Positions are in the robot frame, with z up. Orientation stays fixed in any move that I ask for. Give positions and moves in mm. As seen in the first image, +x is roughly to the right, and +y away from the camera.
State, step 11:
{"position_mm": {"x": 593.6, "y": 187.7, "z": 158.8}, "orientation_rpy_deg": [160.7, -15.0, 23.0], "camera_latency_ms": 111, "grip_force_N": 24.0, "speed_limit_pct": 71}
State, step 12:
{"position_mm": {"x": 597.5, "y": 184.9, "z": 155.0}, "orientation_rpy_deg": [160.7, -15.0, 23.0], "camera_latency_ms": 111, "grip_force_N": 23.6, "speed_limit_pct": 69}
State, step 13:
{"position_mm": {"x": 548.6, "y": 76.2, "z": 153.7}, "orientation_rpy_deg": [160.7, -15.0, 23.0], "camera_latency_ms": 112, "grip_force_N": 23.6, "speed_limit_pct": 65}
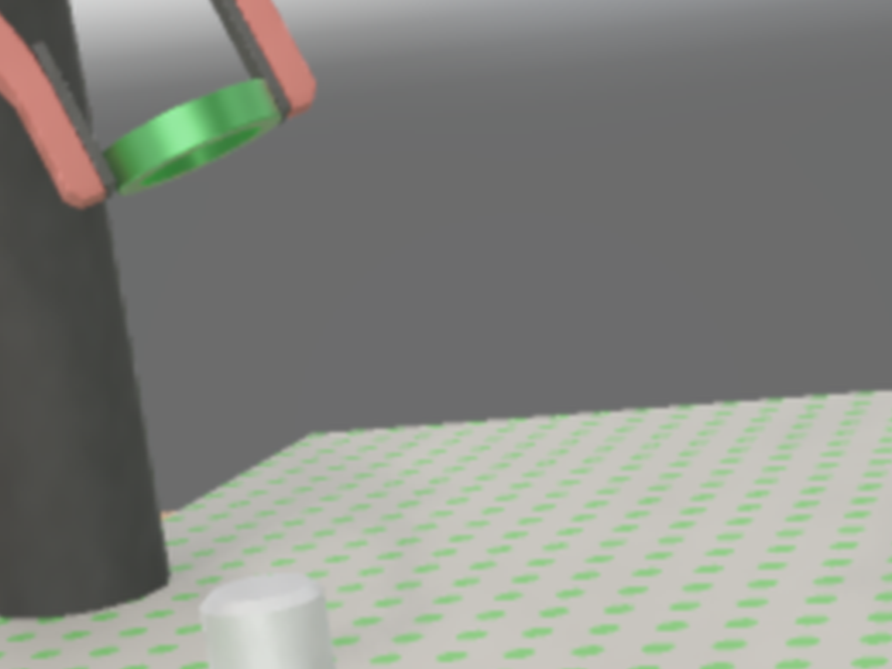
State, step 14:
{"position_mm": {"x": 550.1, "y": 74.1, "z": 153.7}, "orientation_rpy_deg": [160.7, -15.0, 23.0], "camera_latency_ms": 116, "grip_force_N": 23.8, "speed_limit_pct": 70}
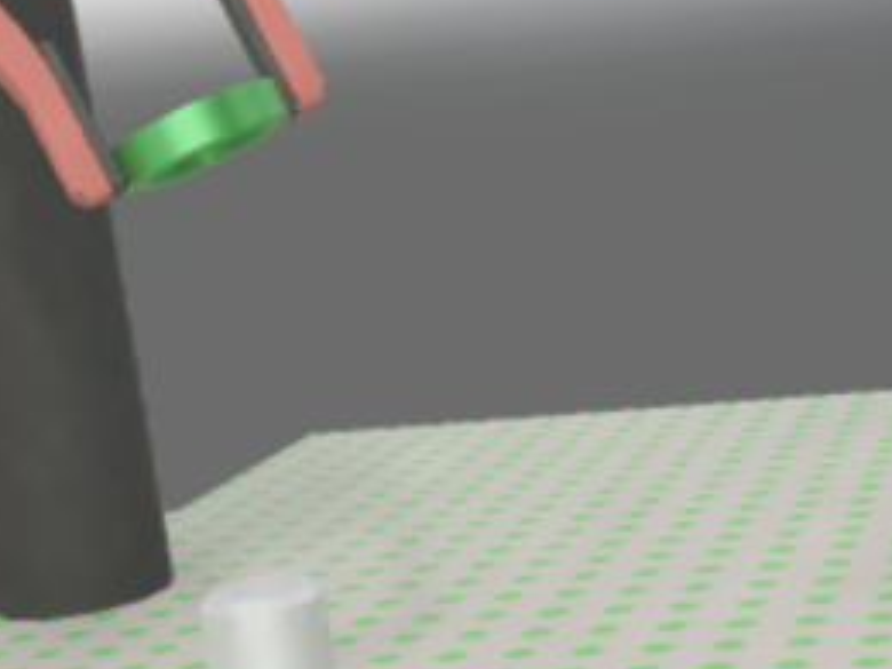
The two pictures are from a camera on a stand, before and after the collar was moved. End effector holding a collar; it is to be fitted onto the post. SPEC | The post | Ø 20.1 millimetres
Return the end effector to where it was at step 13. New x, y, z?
{"x": 548.6, "y": 76.2, "z": 153.7}

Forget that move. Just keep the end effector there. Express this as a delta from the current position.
{"x": 0.0, "y": 0.0, "z": 0.0}
